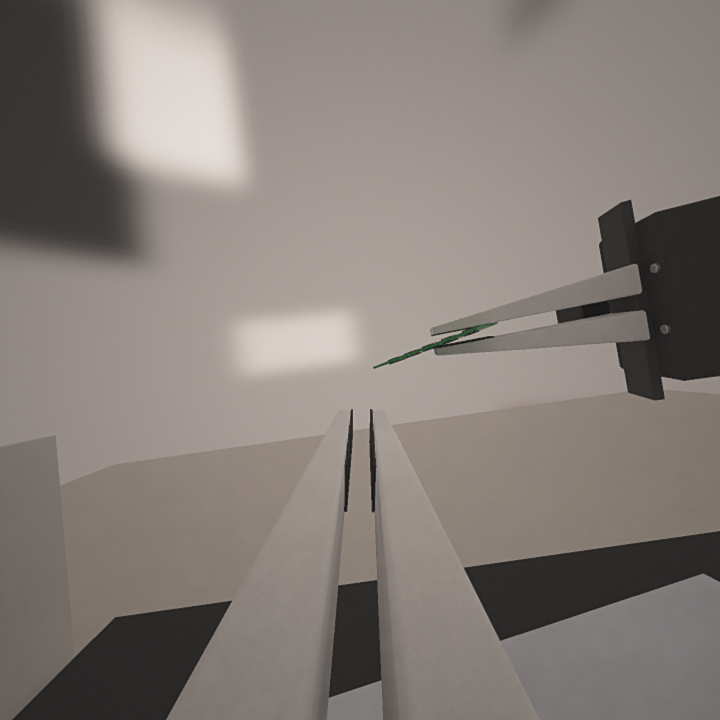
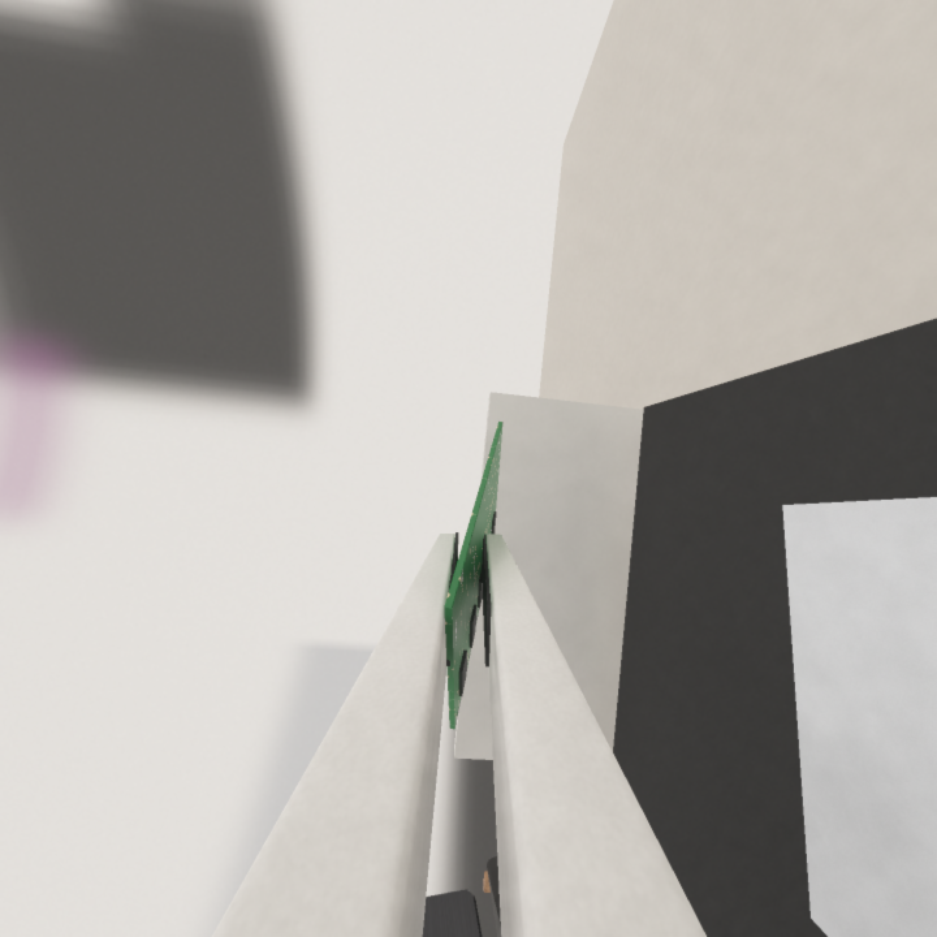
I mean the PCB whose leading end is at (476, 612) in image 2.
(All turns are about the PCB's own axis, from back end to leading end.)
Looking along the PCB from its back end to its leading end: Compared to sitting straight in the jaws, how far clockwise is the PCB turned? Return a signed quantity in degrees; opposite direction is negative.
11

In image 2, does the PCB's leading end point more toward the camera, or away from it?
away
